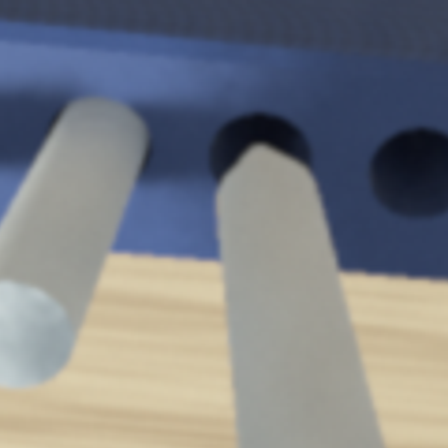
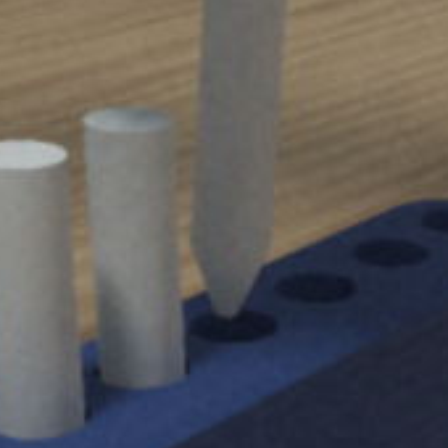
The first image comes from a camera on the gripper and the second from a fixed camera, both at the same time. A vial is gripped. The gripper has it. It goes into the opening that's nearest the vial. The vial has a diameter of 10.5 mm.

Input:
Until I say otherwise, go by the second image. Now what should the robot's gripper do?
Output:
Swing the vial's back end 5 degrees to the left and 7 degrees toward the viewer, pivoting on its leading end. Shift the vial 1.0 mm to the right and 0.7 mm toward the viewer. Then guide it straight in.
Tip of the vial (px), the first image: (259, 156)
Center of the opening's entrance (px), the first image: (260, 159)
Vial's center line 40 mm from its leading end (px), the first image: (305, 415)
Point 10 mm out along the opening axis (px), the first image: (253, 206)
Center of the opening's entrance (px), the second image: (234, 326)
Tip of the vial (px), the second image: (225, 314)
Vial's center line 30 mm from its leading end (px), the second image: (239, 92)
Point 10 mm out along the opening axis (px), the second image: (231, 256)
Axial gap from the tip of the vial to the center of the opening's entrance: 1.5 mm
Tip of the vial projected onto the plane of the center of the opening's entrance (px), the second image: (226, 324)
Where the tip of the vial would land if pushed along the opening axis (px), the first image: (260, 149)

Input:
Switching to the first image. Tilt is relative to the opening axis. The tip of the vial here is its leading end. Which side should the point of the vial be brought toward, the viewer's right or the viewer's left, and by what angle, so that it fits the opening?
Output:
The viewer's right, 9°

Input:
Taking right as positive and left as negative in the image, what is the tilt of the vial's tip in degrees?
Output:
-9°
